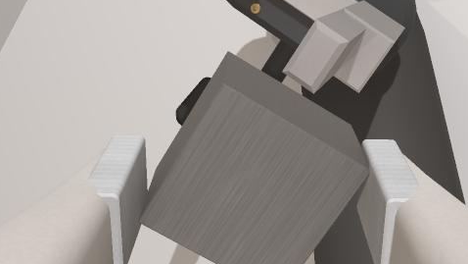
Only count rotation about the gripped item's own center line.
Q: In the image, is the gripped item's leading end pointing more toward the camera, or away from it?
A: Away
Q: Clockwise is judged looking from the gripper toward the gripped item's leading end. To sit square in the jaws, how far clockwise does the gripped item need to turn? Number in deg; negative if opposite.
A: -31
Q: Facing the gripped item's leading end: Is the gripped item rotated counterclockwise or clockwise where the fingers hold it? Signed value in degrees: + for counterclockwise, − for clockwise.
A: 31
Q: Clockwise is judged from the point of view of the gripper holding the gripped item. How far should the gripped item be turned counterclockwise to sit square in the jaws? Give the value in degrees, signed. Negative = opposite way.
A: 31
